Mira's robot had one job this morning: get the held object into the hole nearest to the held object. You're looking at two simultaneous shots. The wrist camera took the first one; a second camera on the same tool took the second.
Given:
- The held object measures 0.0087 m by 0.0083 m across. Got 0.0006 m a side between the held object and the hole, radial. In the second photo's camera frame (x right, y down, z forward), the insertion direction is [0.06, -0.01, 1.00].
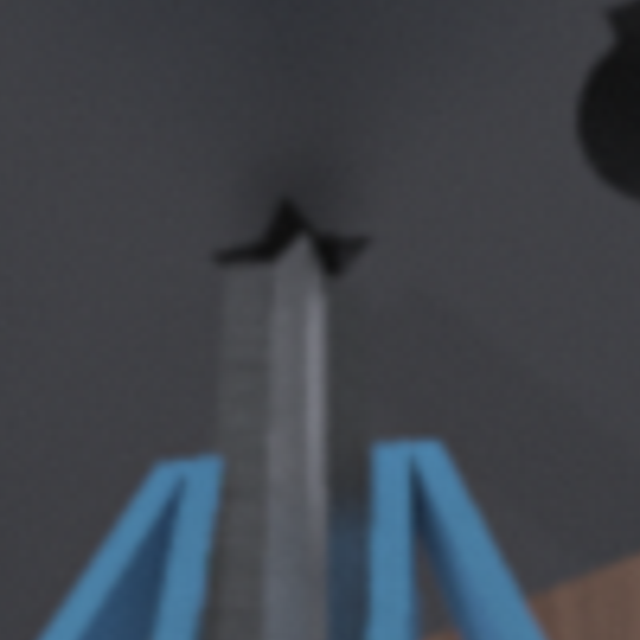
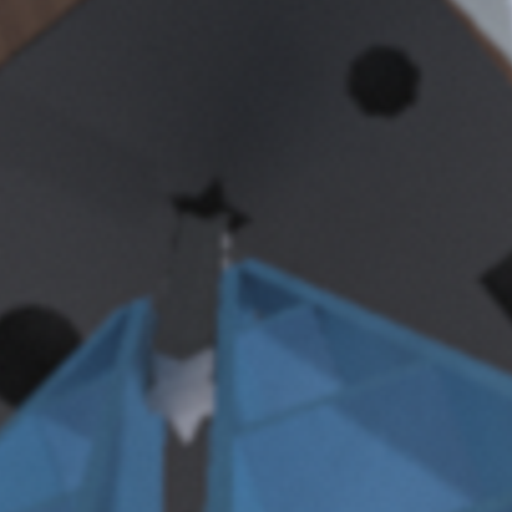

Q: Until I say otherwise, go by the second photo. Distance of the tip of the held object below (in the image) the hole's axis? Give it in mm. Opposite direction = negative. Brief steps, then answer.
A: Tip at [208, 242], hole at [206, 221]
Gap along the axis ≈ 5.6 mm
Pushed straight in, it lands at [210, 230]
Its miss has a component of 9.4 px down in the image
Scale that way ≈ 8.36 px/mm
Offset = 9.4 / 8.36 = 1.1 mm
Answer: 1.1
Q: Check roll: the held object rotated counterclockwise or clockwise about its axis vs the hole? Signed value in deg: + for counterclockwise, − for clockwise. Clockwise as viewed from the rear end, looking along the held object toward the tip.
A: -18
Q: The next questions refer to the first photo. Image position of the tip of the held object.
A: [291, 297]
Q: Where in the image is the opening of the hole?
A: [293, 270]
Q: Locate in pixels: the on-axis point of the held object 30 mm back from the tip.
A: [287, 606]
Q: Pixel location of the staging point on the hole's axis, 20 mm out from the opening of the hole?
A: [289, 448]
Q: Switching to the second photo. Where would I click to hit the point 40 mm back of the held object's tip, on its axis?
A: [189, 358]
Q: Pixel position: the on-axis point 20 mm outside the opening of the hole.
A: [199, 266]
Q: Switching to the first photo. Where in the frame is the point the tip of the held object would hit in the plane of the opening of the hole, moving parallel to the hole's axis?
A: [291, 254]
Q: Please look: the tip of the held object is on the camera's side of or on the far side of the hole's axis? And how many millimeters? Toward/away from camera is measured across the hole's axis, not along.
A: camera's side, 1.2 mm
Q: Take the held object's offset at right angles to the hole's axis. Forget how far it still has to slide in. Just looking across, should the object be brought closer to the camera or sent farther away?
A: farther away
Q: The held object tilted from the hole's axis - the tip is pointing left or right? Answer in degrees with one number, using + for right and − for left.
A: 0
